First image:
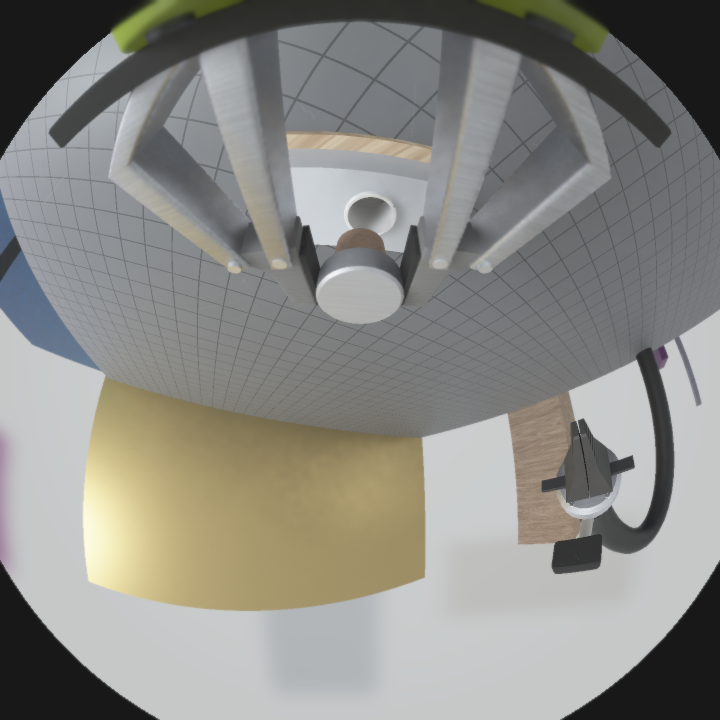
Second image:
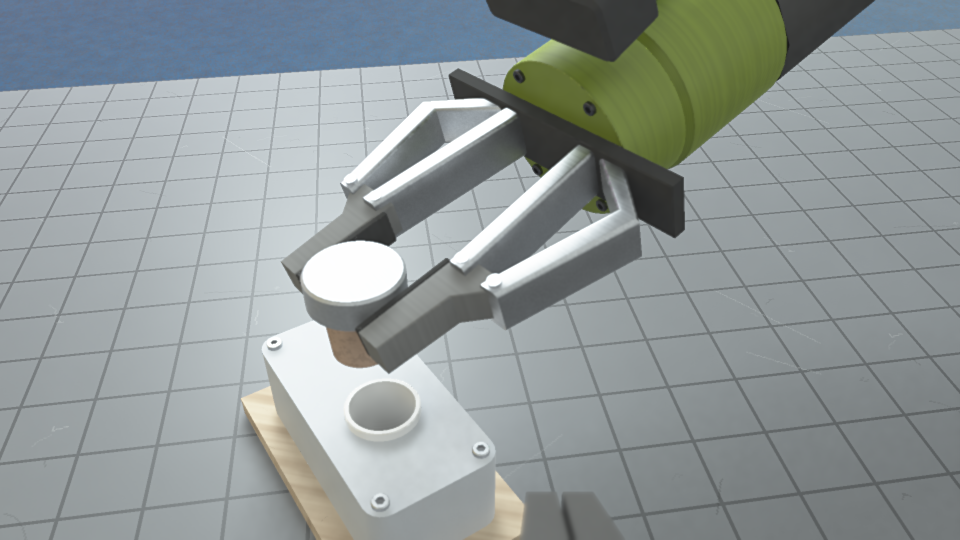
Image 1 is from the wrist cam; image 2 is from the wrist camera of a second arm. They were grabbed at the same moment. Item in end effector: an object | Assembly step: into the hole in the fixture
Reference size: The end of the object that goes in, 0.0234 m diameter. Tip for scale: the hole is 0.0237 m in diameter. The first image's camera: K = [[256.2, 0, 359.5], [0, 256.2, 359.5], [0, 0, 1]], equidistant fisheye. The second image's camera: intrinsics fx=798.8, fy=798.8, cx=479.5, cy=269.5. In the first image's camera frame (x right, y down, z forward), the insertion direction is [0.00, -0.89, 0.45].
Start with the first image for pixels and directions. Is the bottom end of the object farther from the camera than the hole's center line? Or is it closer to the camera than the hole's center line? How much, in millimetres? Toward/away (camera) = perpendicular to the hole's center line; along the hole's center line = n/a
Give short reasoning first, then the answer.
The first image: leading end at [360, 247], hole at [370, 216]
The second image: leading end at [364, 346], hole at [382, 405]
Let g be the gap along the axis, d the offset away from the first image's camera, and s the offset to the right in the first image
s ≈ -5.3 mm
In the first image it looks 13.8 mm out along the axis: 0.52 g + 0.86 d + 0.03 s = 13.8
In the second image it looks 20.2 mm out along the axis: 0.69 g - 0.38 d - 0.61 s = 20.2
Solving: g = 25.2 mm, d = 1.0 mm
Final answer: farther, 1.0 mm
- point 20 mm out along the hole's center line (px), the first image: [371, 238]
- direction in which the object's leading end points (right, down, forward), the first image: [0.01, -0.89, 0.45]
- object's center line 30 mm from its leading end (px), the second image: [354, 274]
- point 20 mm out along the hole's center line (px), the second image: [377, 363]
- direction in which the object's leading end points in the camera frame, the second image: [0.02, 0.80, 0.60]
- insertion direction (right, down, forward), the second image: [0.01, 0.80, 0.61]
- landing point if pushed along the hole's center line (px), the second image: [370, 398]
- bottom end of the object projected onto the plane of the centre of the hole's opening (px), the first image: [360, 218]
